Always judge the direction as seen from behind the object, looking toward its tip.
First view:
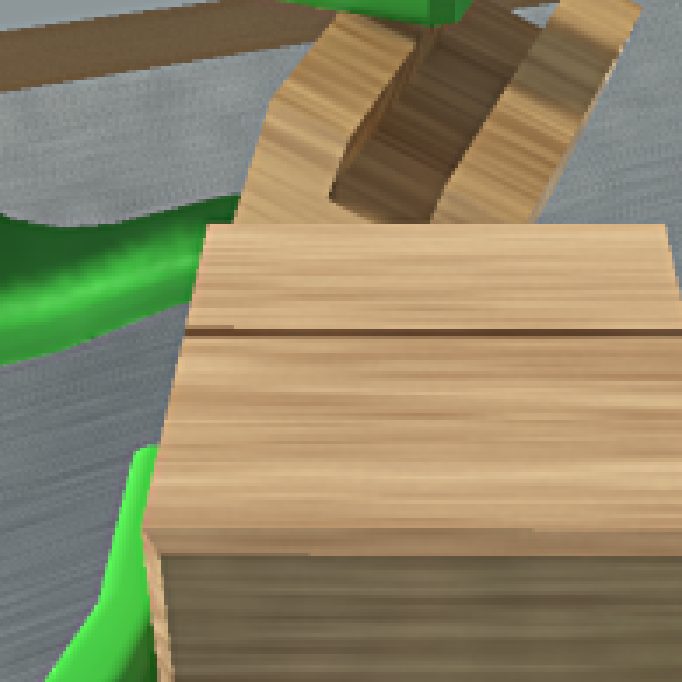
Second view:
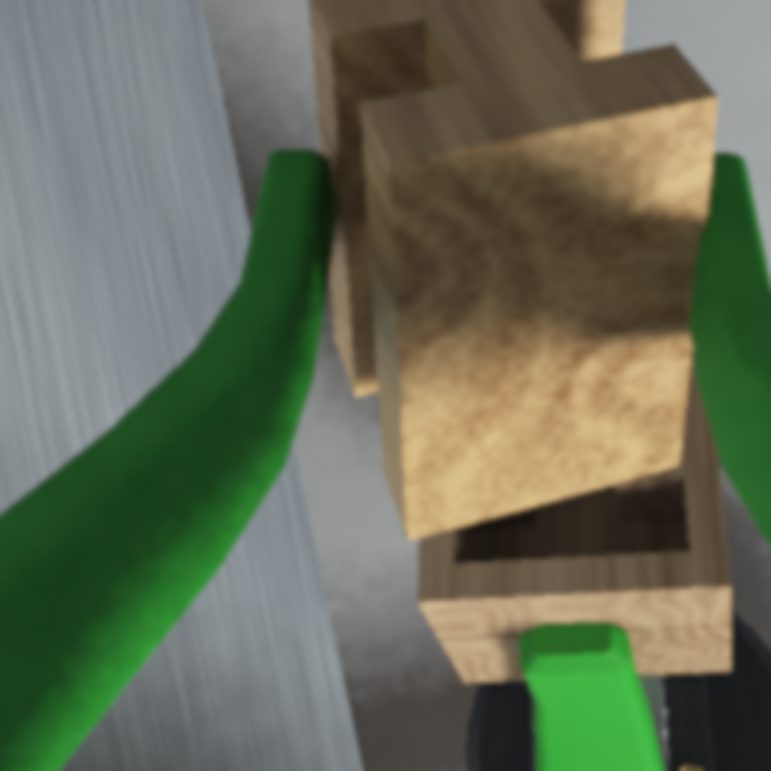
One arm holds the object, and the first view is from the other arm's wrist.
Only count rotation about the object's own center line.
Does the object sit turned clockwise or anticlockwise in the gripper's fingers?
anticlockwise
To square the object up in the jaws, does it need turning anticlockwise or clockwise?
clockwise
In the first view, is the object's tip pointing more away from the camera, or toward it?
toward
